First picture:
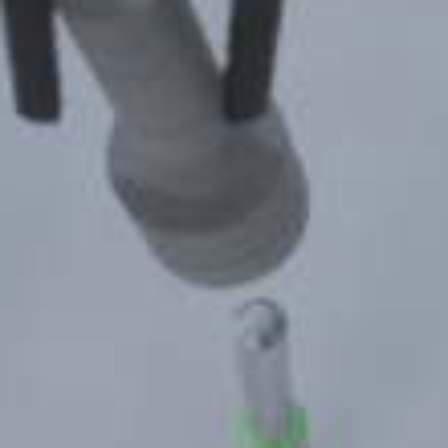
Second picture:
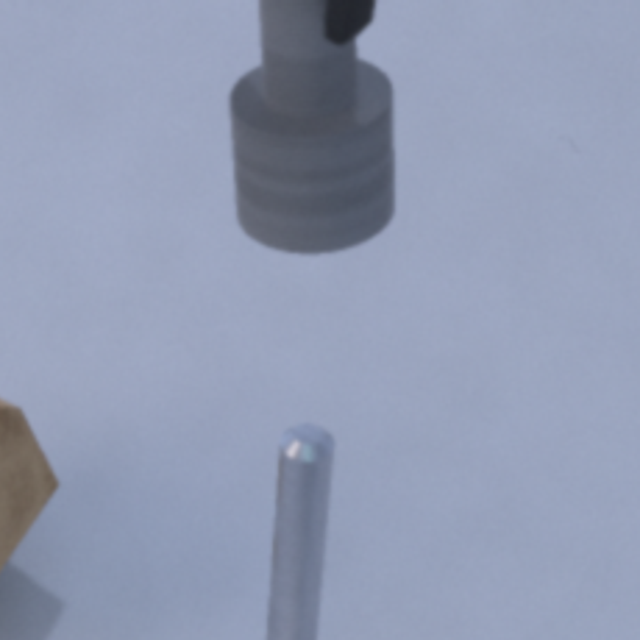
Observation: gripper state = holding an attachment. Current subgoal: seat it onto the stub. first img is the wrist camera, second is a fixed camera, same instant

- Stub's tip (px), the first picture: [258, 319]
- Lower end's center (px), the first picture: [225, 209]
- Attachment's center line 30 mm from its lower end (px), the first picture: [145, 45]
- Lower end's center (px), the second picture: [315, 211]
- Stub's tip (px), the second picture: [308, 433]
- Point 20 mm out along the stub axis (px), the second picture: [320, 278]
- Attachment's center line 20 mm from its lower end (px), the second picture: [307, 21]
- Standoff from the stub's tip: 0.0266 m
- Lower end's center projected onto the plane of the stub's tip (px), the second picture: [299, 422]
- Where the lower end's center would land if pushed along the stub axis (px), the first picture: [241, 314]
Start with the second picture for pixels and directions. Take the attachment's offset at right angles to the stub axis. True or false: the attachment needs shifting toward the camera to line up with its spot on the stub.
True
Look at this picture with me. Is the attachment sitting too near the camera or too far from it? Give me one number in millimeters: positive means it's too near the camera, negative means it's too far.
-1.6 mm
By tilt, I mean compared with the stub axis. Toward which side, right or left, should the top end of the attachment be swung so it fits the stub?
right
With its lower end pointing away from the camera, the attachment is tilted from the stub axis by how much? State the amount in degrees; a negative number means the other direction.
-5
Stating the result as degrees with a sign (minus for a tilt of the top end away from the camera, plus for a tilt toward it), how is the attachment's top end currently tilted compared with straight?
-5°
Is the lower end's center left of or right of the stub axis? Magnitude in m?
Left, 0.0009 m
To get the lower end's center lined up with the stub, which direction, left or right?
Right
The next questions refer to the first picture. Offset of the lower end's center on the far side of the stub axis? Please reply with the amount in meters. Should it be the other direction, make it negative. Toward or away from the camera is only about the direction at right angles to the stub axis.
+0.0008
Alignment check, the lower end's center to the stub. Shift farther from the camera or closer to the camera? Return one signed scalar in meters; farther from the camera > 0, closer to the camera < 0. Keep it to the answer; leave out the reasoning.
-0.0008
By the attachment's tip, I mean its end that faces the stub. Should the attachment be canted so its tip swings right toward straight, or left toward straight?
Left
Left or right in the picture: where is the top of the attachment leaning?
Left
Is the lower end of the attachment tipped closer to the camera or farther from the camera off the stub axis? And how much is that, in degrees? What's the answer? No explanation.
Closer, 1°
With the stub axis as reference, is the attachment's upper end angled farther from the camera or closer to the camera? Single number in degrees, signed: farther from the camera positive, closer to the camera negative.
+1
